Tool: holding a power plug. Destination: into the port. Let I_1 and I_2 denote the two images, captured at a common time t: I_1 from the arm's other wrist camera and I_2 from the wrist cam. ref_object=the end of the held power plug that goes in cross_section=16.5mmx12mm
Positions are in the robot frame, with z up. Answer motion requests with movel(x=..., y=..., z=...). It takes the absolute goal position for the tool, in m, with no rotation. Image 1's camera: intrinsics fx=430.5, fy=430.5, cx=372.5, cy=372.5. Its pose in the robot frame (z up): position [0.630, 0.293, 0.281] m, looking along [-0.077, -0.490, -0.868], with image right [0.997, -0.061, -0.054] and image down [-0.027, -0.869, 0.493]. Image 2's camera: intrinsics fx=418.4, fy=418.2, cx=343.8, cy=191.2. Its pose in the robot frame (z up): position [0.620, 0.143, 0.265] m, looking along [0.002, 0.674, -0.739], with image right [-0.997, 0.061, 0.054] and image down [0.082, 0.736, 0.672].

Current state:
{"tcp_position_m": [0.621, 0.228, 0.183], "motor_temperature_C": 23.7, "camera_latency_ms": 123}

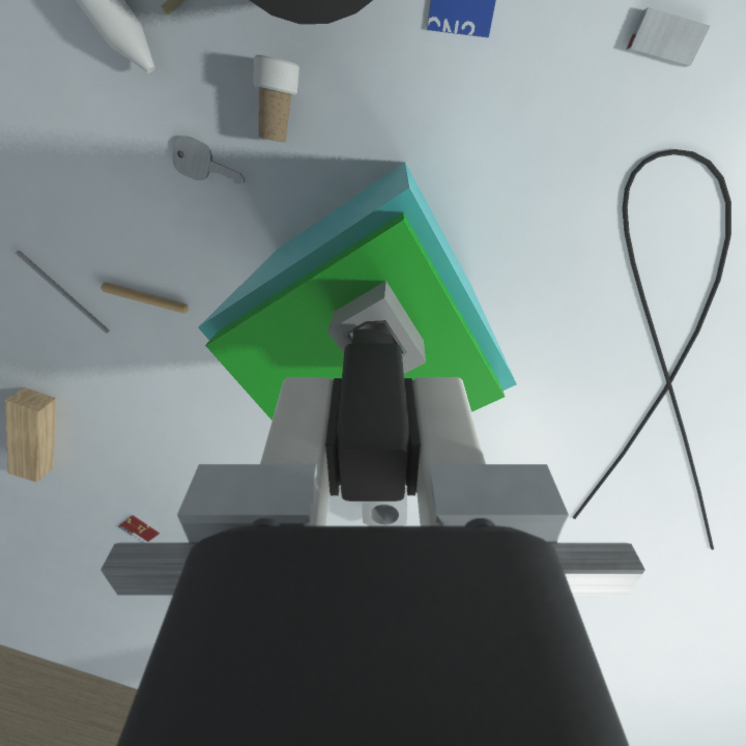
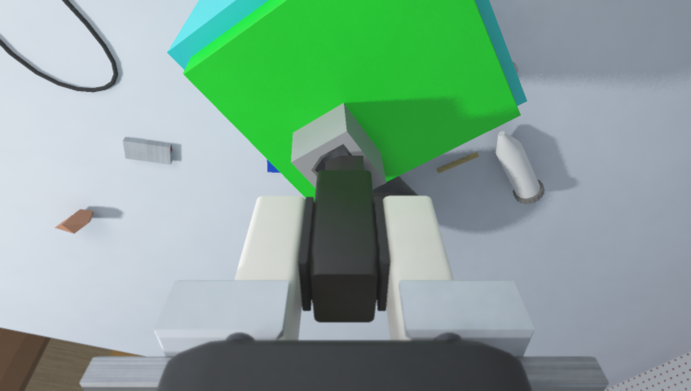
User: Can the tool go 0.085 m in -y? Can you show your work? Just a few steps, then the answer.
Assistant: Now at [0.621, 0.228, 0.183]
Move by [0.000, -0.085, 0.000]
x: 0.621 + 0.000 = 0.621
y: 0.228 - 0.085 = 0.143
z: 0.183 + 0.000 = 0.183
Final answer: movel(x=0.621, y=0.143, z=0.183)
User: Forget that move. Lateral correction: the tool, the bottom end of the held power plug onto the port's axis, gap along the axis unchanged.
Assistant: movel(x=0.622, y=0.228, z=0.183)
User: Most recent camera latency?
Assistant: 123 ms
